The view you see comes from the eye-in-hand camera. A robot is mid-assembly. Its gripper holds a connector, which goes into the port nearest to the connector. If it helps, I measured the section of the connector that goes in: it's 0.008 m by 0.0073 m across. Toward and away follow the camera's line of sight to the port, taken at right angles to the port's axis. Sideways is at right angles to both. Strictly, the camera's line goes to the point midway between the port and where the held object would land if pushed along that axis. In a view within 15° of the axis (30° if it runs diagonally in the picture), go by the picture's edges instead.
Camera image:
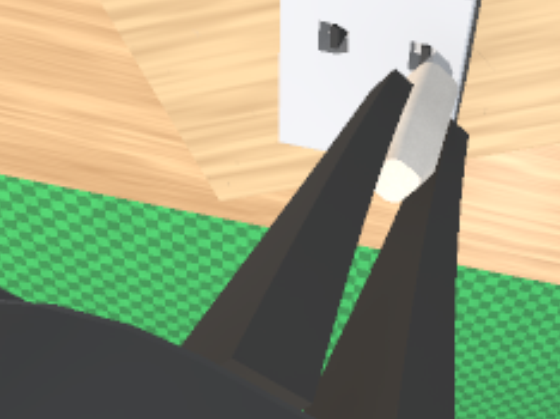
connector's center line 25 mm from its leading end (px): [419, 113]
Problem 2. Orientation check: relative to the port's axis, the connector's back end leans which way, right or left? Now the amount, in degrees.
1.5° left
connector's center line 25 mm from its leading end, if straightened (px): [423, 111]
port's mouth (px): [423, 58]
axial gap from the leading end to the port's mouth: 4 mm
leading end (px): [436, 68]
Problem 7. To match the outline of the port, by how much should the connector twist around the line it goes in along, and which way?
Anticlockwise, 34.6°.
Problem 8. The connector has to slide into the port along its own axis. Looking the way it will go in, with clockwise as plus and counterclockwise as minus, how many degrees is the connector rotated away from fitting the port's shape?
+34.6°
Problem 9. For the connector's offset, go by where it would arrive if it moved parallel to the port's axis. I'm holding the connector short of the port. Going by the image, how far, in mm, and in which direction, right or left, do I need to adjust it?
4 mm, left
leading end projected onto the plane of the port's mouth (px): [438, 62]
